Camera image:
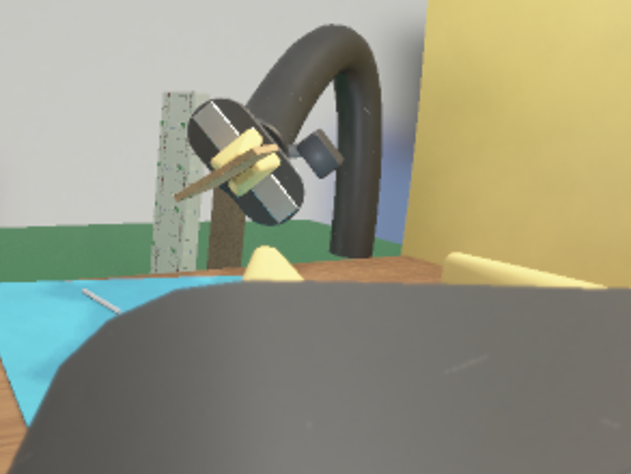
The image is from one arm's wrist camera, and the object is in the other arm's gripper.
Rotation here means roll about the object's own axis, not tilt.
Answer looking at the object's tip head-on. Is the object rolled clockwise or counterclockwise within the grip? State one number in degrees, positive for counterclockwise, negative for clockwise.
-8
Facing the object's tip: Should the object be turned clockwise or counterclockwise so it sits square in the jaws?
Counterclockwise
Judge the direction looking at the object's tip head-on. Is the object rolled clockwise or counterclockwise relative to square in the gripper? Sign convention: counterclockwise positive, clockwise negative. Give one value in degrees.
-8
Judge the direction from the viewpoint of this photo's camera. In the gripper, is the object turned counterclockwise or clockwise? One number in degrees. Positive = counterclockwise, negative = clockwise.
-8
